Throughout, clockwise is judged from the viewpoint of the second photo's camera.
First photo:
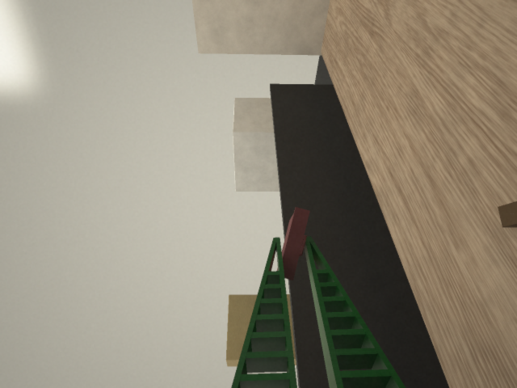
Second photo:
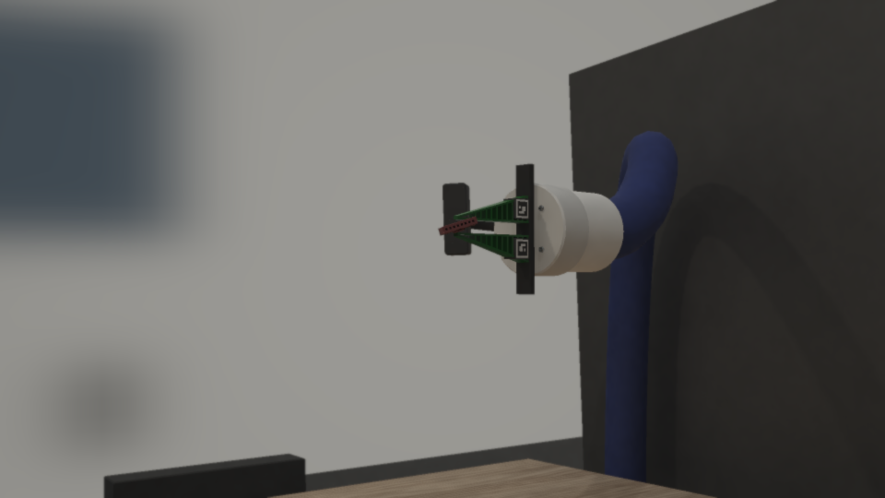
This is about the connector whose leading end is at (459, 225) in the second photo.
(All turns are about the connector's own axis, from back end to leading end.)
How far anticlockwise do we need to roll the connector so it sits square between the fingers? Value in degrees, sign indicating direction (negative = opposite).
-17
